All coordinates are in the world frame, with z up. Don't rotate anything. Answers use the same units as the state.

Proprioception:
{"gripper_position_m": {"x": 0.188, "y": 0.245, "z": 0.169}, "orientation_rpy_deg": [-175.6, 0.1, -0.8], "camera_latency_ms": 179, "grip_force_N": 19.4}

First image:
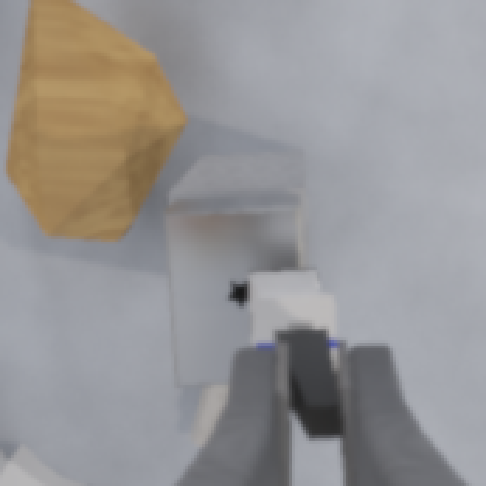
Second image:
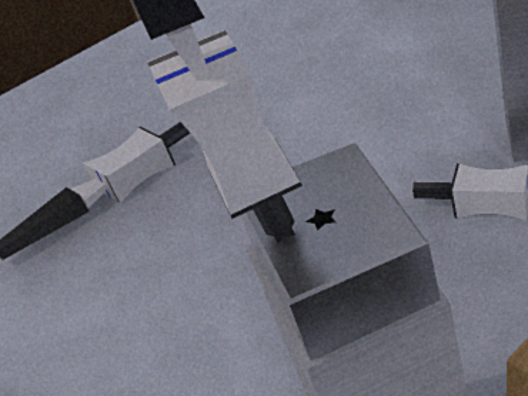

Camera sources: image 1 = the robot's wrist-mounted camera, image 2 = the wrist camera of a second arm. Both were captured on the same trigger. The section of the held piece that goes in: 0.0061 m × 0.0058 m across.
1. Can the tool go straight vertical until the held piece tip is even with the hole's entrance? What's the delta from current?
{"x": 0.000, "y": 0.000, "z": -0.001}
